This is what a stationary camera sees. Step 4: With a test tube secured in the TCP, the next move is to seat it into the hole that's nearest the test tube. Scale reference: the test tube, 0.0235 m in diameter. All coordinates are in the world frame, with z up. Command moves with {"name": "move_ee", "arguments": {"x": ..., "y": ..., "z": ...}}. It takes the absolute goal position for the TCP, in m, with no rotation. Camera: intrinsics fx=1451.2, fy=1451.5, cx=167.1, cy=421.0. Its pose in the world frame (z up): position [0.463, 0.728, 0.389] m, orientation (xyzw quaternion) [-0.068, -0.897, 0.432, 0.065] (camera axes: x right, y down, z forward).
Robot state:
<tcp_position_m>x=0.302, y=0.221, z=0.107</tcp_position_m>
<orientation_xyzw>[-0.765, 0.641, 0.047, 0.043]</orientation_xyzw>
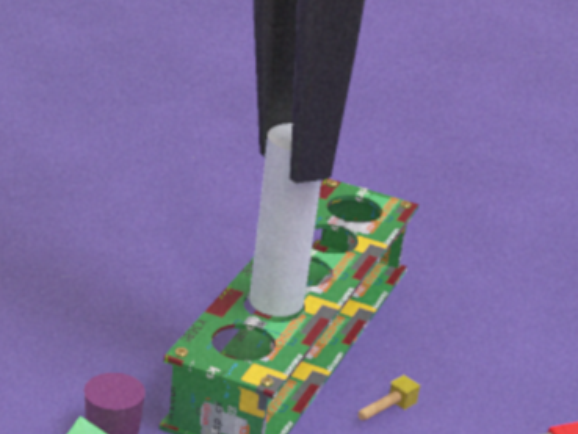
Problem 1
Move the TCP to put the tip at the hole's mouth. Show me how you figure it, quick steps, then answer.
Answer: Now at x=0.302, y=0.221, z=0.107
Move by x=0.000, y=-0.001, z=-0.002
x: 0.302 + 0.000 = 0.302
y: 0.221 - 0.001 = 0.220
z: 0.107 - 0.002 = 0.105
Final answer: {"name": "move_ee", "arguments": {"x": 0.302, "y": 0.220, "z": 0.105}}
